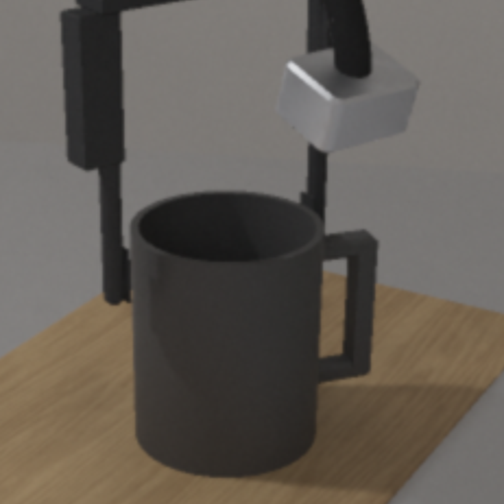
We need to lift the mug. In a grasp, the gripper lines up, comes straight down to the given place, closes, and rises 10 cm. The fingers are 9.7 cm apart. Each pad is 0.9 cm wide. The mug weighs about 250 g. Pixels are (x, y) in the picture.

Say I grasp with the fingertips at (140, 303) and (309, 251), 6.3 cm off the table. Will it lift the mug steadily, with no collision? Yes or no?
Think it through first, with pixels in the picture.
Way in: a finger hits the mug at (130, 224).
Answer: No
